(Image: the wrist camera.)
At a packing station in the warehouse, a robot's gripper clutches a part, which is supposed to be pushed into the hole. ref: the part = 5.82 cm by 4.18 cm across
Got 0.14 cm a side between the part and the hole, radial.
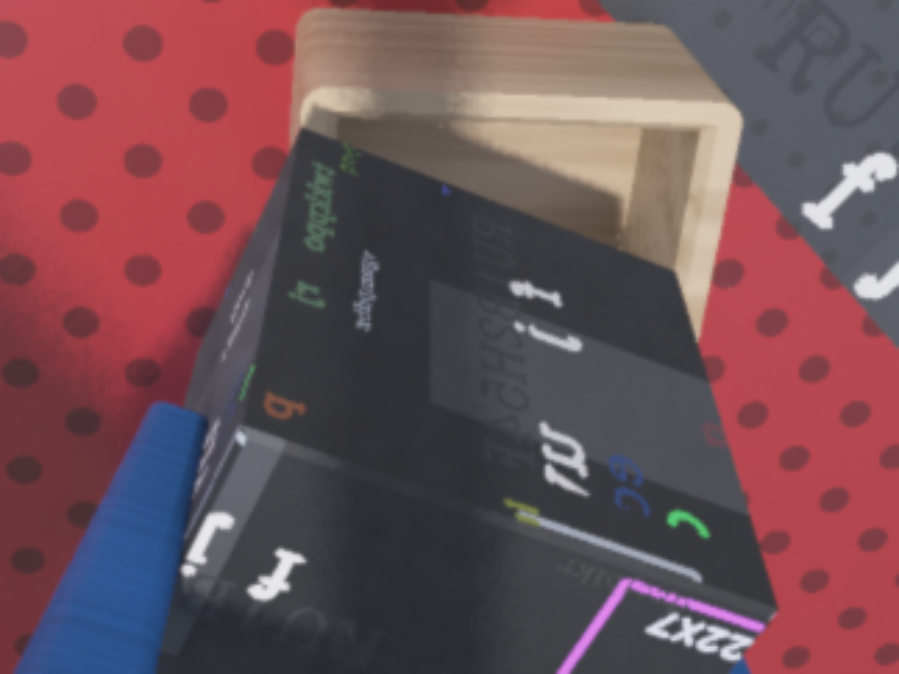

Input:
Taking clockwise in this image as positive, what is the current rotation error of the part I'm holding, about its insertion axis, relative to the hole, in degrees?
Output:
+18°

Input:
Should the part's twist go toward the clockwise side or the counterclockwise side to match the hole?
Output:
counterclockwise

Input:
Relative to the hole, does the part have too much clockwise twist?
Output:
Yes.

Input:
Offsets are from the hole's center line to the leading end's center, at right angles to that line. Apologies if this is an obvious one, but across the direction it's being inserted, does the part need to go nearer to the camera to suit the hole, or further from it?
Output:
further

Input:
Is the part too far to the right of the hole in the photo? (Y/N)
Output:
N

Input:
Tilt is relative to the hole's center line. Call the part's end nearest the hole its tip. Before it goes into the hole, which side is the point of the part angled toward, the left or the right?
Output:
It's angled toward the right.

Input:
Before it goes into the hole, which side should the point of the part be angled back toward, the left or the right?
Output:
It should be angled back toward the left.

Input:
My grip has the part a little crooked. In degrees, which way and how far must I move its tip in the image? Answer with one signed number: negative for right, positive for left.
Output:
8°
